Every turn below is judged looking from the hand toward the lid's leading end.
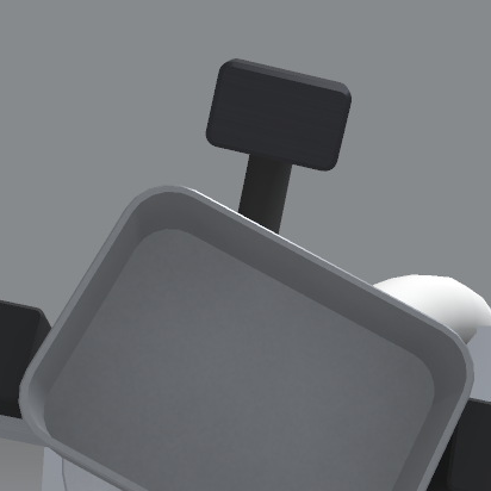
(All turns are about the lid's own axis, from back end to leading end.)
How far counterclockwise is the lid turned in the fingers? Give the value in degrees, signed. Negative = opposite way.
17
